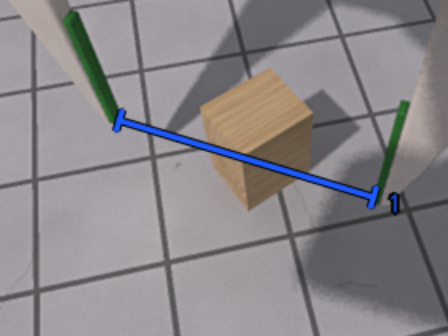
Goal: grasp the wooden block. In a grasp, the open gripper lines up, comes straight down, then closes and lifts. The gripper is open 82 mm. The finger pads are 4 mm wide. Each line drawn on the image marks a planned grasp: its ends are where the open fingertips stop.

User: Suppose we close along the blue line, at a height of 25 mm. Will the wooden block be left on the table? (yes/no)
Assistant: yes
